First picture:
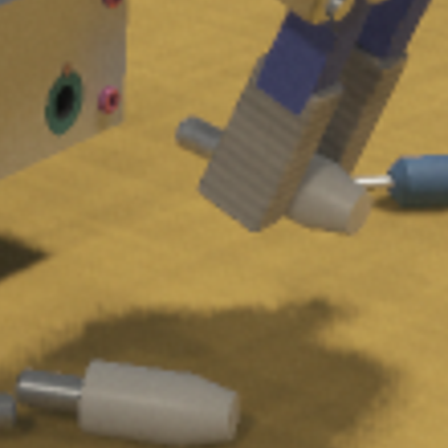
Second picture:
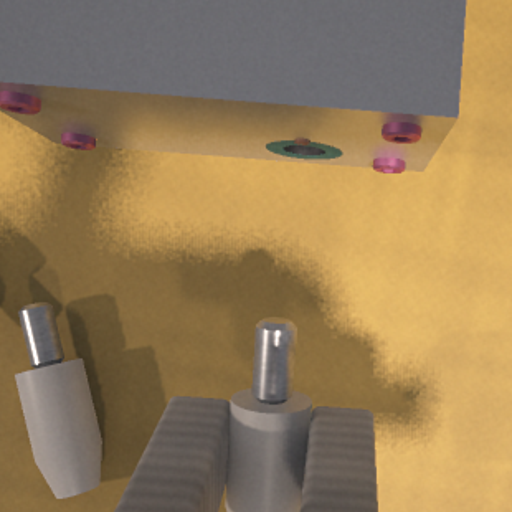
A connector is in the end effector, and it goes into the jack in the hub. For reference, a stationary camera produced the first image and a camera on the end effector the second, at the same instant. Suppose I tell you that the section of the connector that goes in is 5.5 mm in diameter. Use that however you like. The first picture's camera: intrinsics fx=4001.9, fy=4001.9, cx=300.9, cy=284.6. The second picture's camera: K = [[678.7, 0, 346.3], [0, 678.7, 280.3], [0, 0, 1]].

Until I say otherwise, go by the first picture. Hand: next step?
Swing the connector's rear end 10° toward the top of the picture and 4° nearer to the camera, pivoting on its tip. Move the connector 0.7 mm toward the bottom of the picture and 2.2 mm further from the camera. Then guide it straight in.

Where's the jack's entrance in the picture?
(64, 102)

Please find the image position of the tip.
(182, 129)

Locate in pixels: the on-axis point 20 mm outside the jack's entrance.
(170, 130)

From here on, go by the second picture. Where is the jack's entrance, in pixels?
(304, 150)

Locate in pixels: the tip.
(276, 320)

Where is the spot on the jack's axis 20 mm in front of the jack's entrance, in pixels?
(293, 296)

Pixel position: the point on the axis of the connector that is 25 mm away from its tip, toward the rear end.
(265, 496)

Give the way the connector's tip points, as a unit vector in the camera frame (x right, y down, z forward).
[0.08, -0.99, -0.14]

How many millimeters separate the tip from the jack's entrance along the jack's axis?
23.4 mm

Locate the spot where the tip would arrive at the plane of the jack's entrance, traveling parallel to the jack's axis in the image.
(290, 146)

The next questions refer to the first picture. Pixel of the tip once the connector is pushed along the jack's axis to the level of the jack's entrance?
(58, 96)
